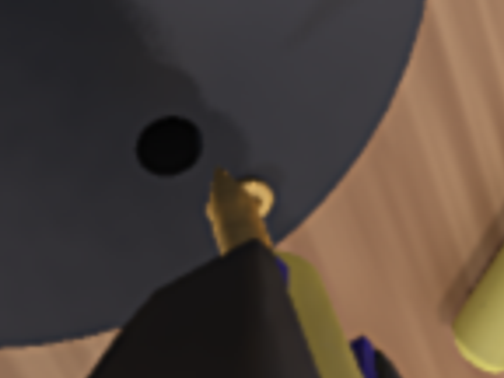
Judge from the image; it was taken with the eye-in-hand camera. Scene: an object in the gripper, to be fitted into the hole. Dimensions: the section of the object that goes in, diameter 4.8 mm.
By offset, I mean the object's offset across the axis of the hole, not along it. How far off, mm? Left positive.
-3.8 mm
